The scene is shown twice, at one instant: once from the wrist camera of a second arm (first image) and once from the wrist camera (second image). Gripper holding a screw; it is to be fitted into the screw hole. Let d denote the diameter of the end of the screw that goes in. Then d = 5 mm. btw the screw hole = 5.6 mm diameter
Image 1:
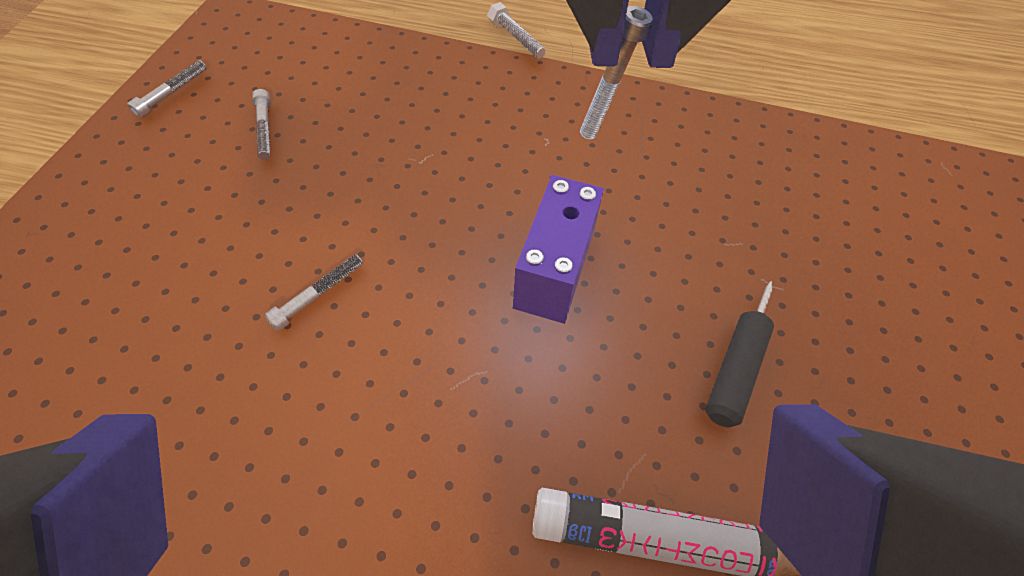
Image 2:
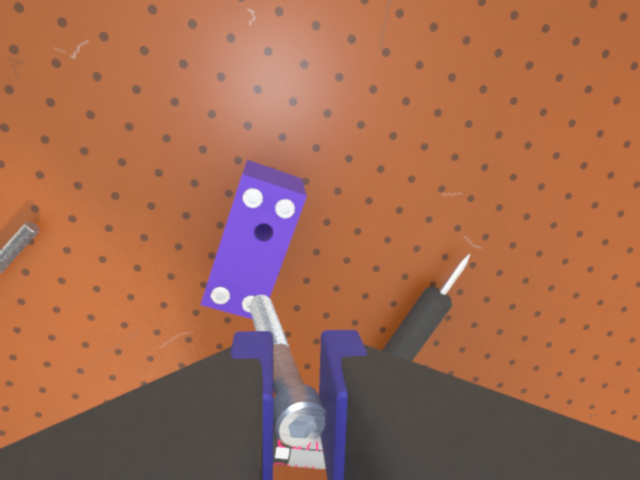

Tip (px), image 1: [587, 133]
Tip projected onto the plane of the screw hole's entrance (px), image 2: [263, 244]
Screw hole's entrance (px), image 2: [263, 232]
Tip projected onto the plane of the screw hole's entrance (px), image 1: [571, 220]
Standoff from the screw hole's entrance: 0.039 m
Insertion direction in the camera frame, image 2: [-0.10, -0.33, 0.94]
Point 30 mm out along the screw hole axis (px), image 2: [261, 272]

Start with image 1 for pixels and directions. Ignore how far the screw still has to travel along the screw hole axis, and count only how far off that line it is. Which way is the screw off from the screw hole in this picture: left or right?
right

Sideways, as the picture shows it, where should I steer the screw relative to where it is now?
Further left
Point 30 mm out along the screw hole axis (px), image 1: [582, 148]

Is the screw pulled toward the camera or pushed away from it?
pulled
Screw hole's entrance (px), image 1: [571, 212]
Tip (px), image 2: [260, 304]
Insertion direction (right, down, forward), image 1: [-0.03, 0.54, 0.84]

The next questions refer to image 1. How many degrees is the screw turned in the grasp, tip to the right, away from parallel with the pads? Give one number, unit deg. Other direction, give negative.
-11
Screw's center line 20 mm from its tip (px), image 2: [277, 355]
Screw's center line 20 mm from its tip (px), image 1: [611, 77]

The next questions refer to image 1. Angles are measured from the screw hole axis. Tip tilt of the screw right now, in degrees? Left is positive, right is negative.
+10°

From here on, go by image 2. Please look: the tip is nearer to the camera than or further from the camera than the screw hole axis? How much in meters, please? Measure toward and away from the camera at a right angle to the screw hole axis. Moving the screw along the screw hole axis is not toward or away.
0.004 m further

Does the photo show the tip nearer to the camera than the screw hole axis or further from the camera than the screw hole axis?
Further
